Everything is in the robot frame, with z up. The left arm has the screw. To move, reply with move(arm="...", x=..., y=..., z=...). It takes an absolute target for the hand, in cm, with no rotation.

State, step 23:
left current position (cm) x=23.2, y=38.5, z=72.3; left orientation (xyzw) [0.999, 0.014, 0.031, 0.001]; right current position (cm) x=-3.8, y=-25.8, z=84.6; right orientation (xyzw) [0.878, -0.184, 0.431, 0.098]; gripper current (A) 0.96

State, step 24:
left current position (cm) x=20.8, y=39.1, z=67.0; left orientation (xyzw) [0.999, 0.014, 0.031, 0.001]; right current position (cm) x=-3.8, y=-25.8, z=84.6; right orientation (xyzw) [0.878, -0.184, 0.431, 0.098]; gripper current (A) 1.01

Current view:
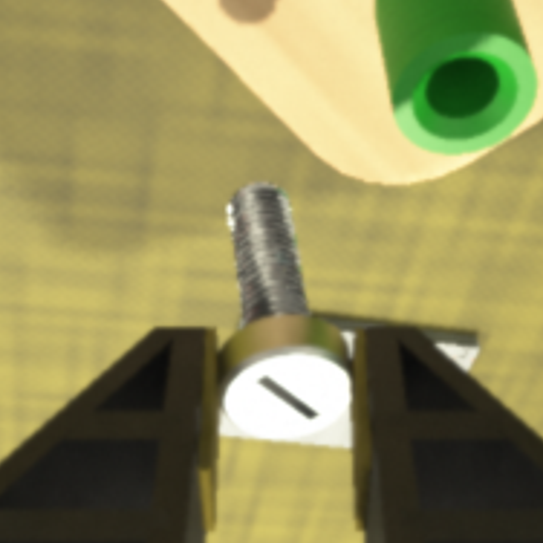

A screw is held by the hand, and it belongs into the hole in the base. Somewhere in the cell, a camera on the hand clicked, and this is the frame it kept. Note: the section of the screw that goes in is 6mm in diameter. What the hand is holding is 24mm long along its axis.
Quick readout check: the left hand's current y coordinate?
39.1 cm
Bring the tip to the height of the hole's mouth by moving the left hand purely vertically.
move(arm="left", x=20.8, y=39.1, z=66.8)
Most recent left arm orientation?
[0.999, 0.014, 0.031, 0.001]
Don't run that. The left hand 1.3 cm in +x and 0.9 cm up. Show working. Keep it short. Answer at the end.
Now at x=20.8, y=39.1, z=67.0
Move by x=1.3, y=0.0, z=0.9
x: 20.8 + 1.3 = 22.1
y: 39.1 + 0.0 = 39.1
z: 67.0 + 0.9 = 67.9
So: move(arm="left", x=22.1, y=39.1, z=67.9)
